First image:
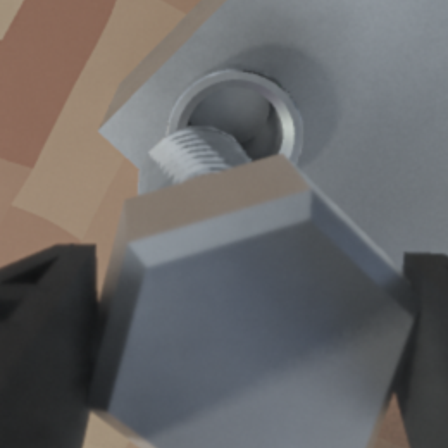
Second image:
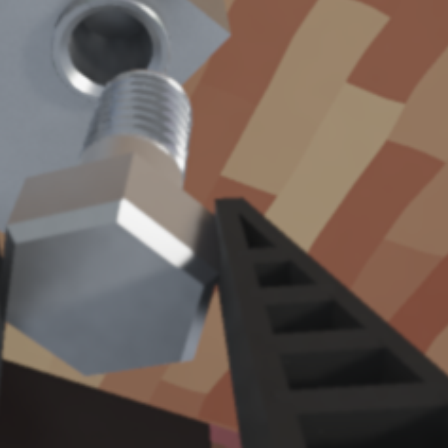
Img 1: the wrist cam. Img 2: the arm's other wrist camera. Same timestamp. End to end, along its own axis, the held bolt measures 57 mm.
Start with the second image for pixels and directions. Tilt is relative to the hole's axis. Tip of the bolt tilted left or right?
Right
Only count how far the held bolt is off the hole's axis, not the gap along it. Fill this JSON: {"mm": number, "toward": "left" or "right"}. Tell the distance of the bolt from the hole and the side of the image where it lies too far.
{"mm": 8.2, "toward": "right"}
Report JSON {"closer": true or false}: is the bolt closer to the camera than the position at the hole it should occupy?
{"closer": true}
